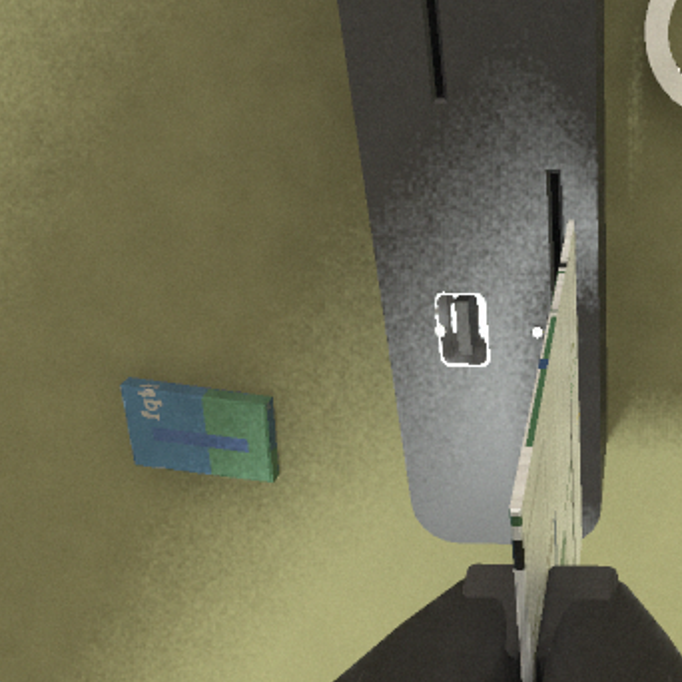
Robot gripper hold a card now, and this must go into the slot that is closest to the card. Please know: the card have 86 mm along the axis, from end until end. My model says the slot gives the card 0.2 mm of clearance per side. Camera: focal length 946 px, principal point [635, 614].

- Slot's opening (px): [559, 331]
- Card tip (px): [575, 393]
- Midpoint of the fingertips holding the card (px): [546, 646]
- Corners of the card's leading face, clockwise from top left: [568, 229], [574, 230], [581, 527], [576, 527]
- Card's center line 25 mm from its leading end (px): [568, 462]
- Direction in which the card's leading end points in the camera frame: [-0.01, -0.59, 0.81]
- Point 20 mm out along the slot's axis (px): [550, 372]
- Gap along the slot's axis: 26.3 mm
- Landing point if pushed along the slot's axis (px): [584, 337]
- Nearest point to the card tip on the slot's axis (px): [547, 387]

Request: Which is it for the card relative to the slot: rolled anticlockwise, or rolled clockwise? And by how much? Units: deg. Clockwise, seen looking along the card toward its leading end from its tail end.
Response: 0 deg

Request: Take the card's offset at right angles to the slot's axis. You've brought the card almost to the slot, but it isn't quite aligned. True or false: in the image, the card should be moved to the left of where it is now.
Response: True

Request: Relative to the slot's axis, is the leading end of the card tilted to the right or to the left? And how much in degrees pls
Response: 1 deg left
